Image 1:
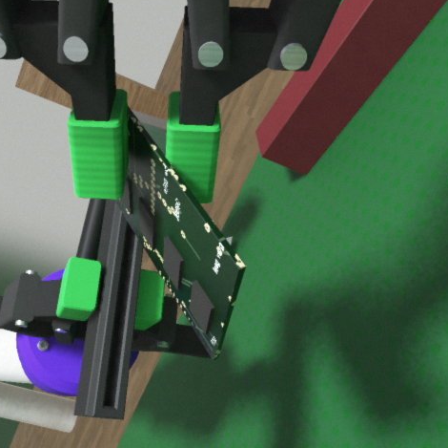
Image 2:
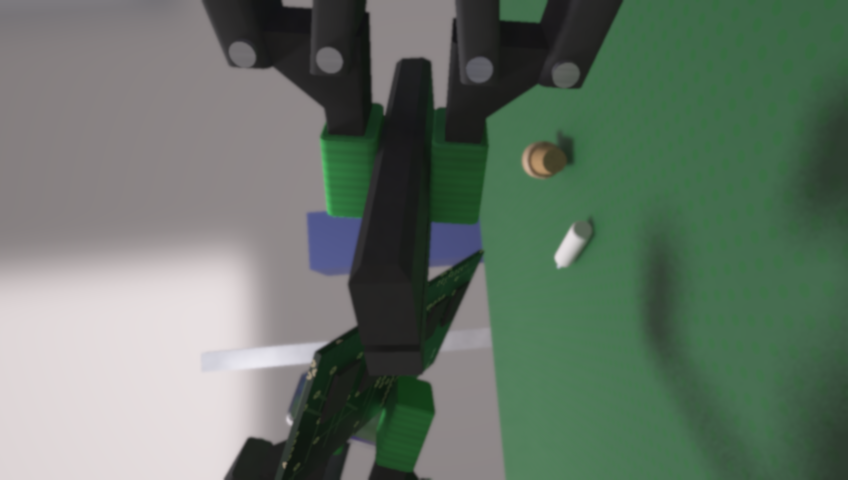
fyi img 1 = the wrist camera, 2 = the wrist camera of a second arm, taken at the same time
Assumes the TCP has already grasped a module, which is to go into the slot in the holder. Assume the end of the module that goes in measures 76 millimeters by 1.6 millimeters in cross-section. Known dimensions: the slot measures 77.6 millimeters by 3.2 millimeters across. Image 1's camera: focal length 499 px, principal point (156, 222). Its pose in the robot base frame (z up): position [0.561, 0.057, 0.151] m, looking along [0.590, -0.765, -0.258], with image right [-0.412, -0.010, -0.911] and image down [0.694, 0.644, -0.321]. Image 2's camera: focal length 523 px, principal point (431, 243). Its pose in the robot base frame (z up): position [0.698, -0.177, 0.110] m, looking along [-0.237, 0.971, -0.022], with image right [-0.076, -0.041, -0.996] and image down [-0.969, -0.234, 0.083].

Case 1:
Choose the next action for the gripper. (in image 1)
Swing the module's rear end 21 degrees right and 15 degrees down in the image, pivoting on its leading end. Roll it 31 degrees clockwise, as seen from its rear end. Shift the module 2 mm left and 5 mm down in the image. Then guide it straight in.

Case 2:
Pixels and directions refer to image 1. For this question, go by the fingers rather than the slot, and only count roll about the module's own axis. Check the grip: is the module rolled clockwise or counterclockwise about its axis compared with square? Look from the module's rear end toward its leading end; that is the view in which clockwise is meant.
counterclockwise
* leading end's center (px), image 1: (148, 251)
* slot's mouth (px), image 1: (126, 278)
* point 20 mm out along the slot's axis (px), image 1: (148, 263)
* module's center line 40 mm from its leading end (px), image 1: (147, 160)
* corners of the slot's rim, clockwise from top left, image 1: (135, 172), (143, 174), (115, 406), (104, 405)
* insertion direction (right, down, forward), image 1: [-0.38, 0.32, 0.87]
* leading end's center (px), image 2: (420, 288)
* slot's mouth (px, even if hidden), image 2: (411, 227)
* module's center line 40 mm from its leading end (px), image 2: (375, 400)
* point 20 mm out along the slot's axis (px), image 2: (418, 286)
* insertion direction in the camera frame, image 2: [-0.07, -0.76, -0.65]
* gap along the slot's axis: 15 mm
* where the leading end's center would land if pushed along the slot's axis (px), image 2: (415, 242)
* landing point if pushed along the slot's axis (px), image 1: (131, 263)
